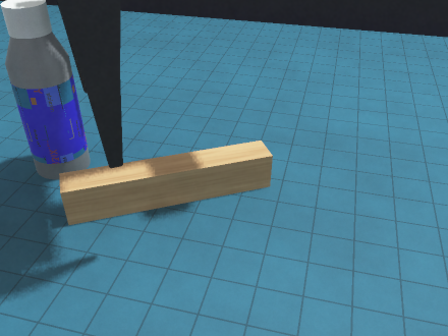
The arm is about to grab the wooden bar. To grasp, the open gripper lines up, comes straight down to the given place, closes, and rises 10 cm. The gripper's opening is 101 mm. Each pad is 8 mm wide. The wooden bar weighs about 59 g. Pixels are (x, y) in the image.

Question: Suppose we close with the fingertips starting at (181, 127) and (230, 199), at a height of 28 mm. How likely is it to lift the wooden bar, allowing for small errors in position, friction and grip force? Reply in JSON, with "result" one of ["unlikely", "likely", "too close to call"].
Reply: {"result": "too close to call"}
